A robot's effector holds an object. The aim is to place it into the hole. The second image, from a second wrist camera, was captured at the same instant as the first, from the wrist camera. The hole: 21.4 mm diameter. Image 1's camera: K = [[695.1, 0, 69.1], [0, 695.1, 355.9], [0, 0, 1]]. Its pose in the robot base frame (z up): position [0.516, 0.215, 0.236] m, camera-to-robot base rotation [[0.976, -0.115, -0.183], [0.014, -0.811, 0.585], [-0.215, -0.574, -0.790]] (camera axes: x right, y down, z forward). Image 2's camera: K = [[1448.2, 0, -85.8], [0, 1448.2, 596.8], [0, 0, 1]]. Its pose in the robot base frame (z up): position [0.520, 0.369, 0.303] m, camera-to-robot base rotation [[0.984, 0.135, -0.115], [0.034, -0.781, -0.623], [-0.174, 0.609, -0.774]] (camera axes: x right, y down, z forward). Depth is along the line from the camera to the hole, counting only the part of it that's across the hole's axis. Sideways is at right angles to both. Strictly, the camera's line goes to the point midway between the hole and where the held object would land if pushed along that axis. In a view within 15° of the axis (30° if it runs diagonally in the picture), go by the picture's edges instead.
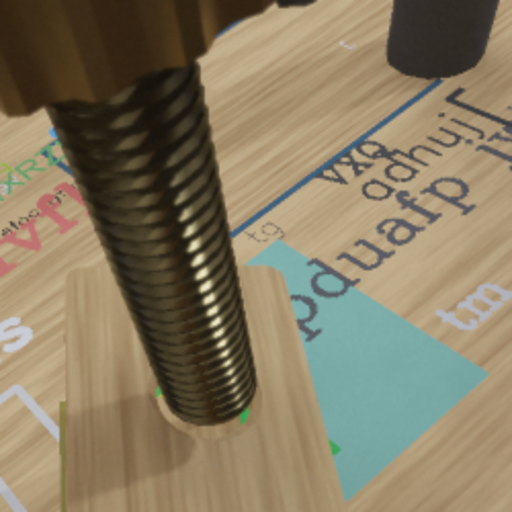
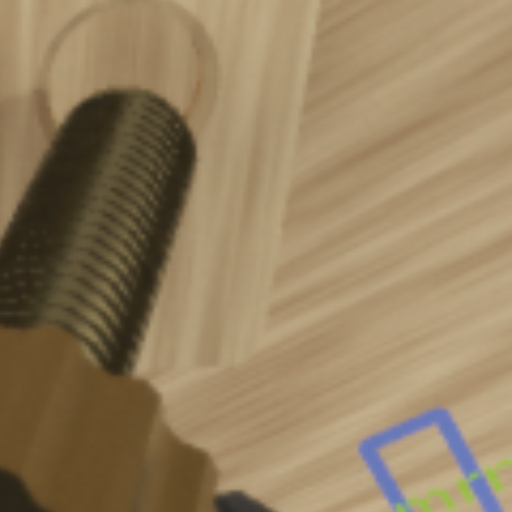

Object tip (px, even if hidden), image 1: (209, 386)
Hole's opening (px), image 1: (205, 391)
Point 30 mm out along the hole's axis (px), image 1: (230, 305)
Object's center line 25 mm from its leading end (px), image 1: (189, 316)
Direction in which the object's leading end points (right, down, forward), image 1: [0.31, 0.54, 0.78]
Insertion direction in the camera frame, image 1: [0.00, 0.59, 0.81]
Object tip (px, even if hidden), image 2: (125, 156)
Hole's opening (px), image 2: (127, 89)
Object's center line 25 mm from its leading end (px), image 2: (92, 236)
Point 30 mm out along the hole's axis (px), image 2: (166, 174)
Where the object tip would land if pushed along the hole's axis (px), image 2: (113, 128)
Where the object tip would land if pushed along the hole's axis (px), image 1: (201, 412)
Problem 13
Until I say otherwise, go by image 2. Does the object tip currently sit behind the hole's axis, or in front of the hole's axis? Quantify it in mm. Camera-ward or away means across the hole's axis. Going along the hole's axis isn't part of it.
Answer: 4 mm behind
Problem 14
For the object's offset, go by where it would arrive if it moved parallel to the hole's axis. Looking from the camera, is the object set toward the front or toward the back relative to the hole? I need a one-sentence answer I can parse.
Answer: It is set toward the back.
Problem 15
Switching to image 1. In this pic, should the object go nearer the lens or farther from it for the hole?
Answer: Farther
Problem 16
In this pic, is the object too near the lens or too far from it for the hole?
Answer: Too near
